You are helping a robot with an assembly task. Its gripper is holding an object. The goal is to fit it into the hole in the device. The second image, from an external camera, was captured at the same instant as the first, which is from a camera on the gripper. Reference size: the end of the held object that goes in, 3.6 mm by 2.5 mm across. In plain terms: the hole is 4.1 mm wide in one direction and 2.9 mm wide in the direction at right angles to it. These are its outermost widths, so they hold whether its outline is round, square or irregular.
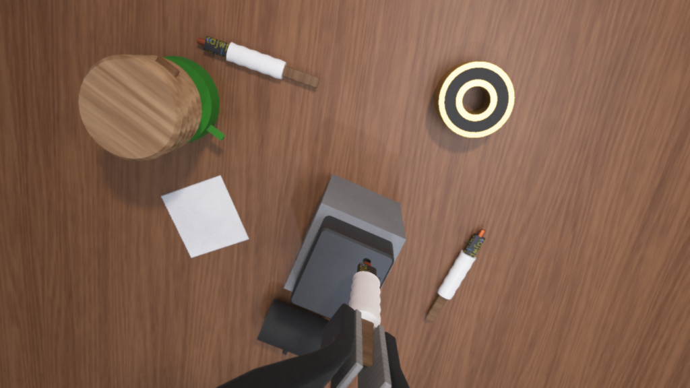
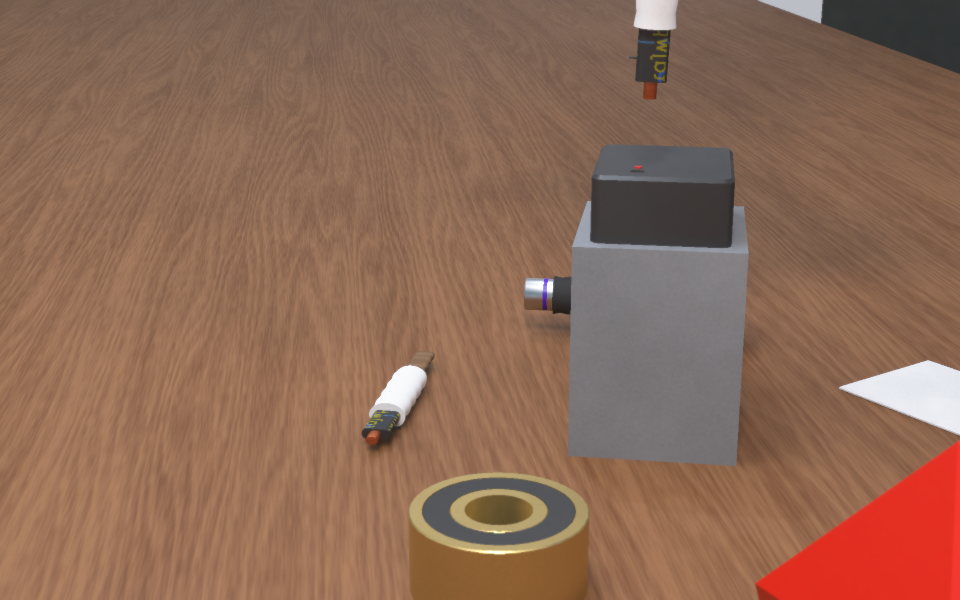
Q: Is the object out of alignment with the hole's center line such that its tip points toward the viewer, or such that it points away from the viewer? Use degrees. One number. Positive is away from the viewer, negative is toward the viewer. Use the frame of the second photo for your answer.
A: 5
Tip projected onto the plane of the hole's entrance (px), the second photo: [646, 177]
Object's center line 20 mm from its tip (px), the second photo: [655, 22]
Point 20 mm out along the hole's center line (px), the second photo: [639, 98]
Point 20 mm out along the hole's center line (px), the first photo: [366, 280]
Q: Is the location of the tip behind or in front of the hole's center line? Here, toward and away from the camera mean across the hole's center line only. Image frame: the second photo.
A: In front
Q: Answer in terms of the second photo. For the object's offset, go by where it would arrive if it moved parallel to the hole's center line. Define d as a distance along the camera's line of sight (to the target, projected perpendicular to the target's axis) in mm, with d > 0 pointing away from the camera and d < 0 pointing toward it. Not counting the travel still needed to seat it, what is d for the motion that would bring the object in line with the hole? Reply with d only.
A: 8
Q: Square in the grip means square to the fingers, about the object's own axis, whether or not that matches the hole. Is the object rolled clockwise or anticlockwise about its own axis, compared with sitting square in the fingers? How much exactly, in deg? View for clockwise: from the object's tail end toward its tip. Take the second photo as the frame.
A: Unclear from this view: somewhere between 12° clockwise and 22° anticlockwise. I'd look again from closer, or from another side.
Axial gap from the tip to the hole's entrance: 21 mm
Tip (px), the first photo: [367, 264]
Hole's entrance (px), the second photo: [637, 171]
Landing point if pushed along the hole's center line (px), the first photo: [368, 245]
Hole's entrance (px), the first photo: [366, 261]
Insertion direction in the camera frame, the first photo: [0.04, -0.29, 0.96]
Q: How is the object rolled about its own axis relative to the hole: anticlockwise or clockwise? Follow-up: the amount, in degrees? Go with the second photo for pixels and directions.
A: Hard to tell from this view: probably between 27° clockwise and 7° anticlockwise. I'd look again from closer, or from another side.
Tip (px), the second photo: [649, 98]
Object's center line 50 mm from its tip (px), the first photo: [364, 319]
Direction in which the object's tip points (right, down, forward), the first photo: [0.05, -0.20, 0.98]
